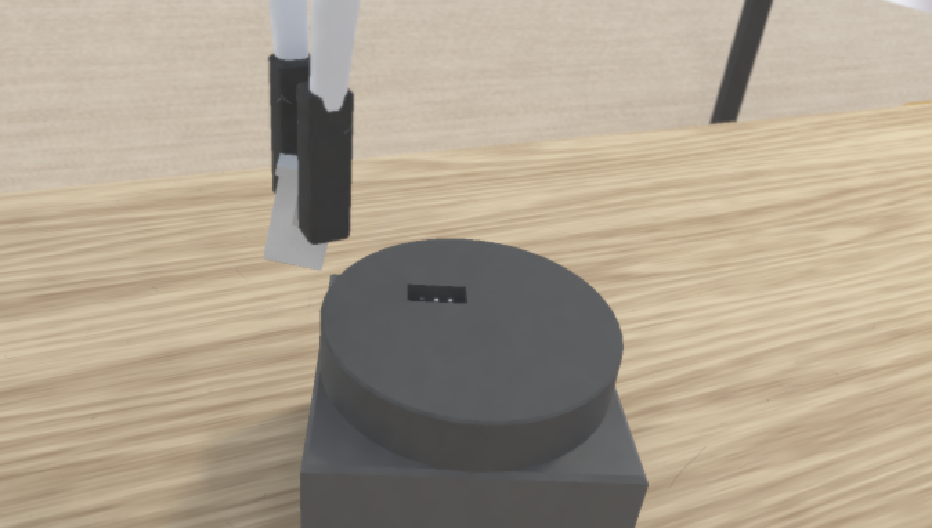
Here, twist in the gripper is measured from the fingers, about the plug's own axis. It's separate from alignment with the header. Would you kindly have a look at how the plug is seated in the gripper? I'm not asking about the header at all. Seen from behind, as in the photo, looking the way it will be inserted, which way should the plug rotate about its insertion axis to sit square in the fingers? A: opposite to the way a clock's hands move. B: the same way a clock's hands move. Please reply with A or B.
A
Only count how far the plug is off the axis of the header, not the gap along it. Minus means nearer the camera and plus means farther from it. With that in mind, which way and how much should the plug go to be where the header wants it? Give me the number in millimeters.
-5 mm
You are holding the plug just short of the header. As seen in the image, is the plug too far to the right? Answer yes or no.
No
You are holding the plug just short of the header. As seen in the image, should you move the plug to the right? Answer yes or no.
Yes
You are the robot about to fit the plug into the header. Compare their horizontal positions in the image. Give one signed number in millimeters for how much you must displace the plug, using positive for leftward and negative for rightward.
-30 mm
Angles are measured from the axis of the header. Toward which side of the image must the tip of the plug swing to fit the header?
Right
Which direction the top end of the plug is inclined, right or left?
It is inclined to the right.
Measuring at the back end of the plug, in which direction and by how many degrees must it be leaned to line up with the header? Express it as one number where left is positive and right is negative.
+11°
